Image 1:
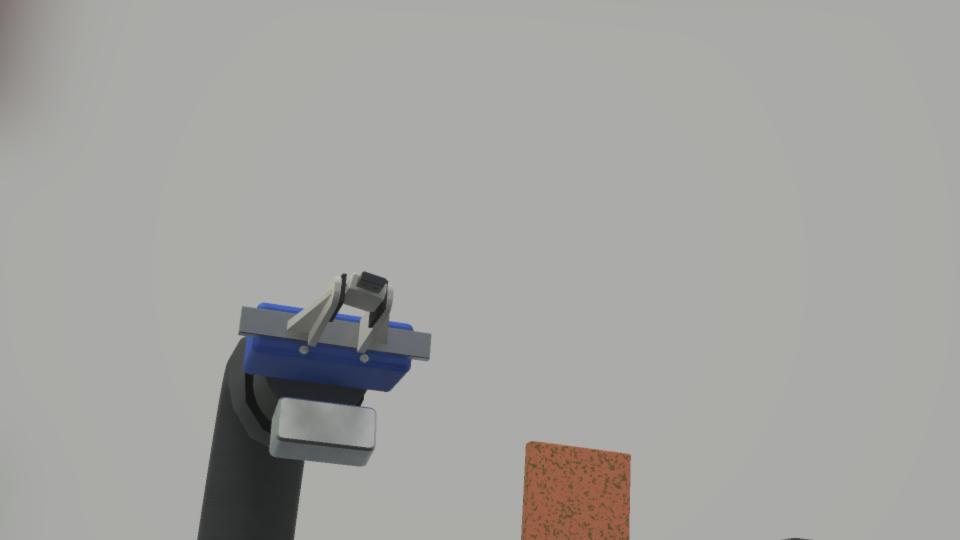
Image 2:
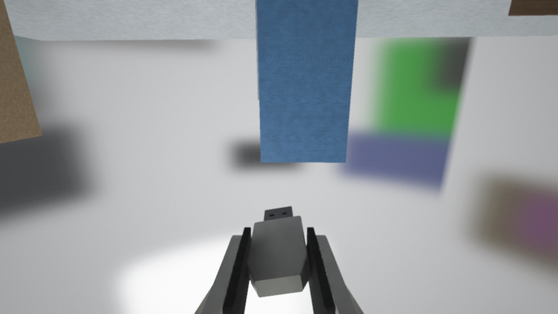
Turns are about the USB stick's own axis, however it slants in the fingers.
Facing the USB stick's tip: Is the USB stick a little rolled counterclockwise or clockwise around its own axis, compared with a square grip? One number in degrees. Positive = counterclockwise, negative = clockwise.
-10
